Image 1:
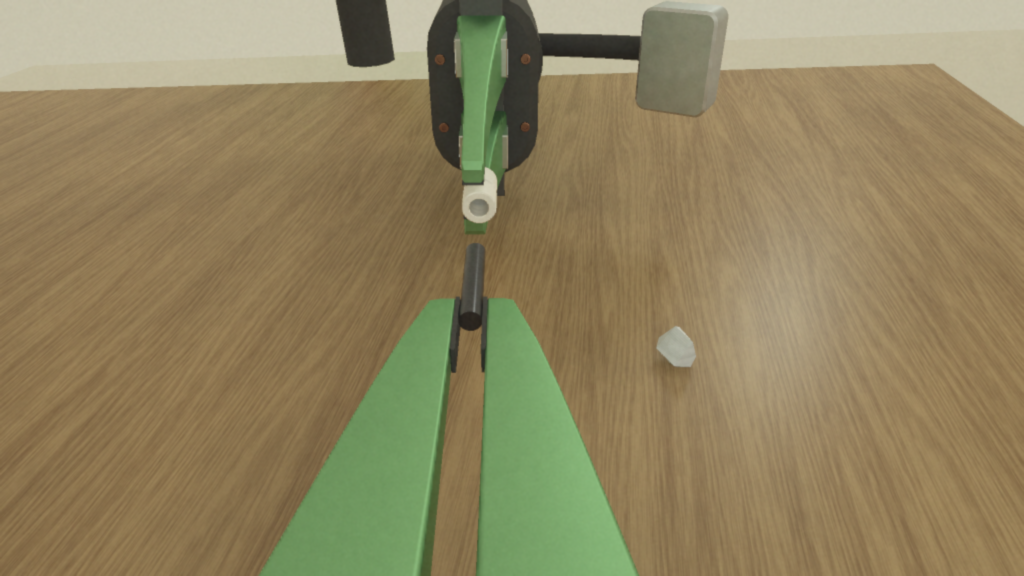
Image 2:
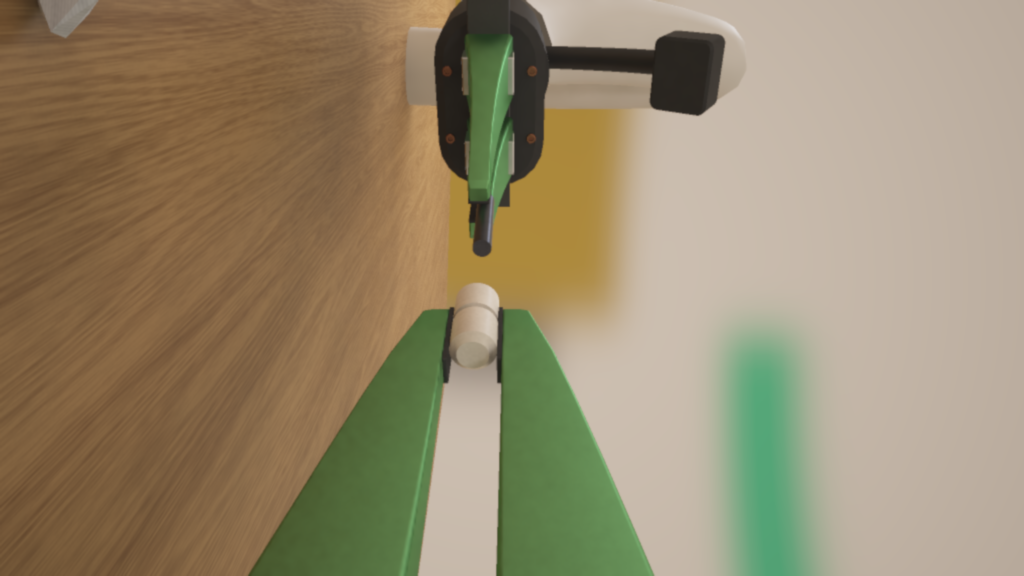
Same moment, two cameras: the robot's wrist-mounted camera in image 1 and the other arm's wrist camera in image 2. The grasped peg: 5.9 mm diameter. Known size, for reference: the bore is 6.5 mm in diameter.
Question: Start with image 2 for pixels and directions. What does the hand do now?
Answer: It's lined up and straight, so push it straight in.
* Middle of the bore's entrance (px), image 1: [479, 208]
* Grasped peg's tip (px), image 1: [475, 251]
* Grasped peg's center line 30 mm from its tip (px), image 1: [471, 309]
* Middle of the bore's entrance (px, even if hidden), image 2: [477, 300]
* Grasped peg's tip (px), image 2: [481, 248]
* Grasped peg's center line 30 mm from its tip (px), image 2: [485, 207]
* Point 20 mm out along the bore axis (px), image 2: [480, 263]
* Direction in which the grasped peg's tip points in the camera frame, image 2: [0.00, 0.50, -0.86]
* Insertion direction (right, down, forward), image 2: [0.00, 0.50, -0.86]
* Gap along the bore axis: 29.7 mm
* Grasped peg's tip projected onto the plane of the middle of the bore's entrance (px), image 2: [477, 300]
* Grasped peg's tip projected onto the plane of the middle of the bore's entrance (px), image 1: [479, 208]
